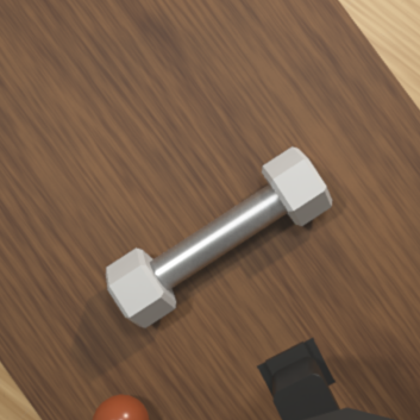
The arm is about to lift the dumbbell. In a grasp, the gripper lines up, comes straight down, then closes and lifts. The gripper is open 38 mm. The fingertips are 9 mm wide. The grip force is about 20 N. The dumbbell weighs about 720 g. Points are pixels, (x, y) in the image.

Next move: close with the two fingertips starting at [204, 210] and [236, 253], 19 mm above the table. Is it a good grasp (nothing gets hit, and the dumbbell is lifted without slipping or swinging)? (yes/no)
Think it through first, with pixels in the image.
Way in: clear.
The fingers overlap it by 14 mm from their tips.
Width at the pads: 24 mm
Once gripped, the pads press on it head-on.
Weight: about 720 g
Center of mass: [219, 237], 3 mm horizontally from the middle of where it's gripped
The pads can hold that.
Answer: yes
